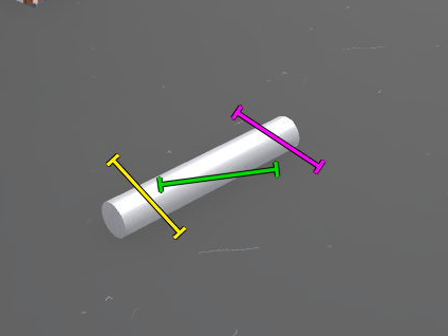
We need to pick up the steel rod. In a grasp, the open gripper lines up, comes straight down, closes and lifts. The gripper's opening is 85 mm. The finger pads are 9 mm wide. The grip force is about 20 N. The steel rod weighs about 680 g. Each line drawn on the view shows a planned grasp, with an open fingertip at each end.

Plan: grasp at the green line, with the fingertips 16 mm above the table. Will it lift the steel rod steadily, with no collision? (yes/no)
no
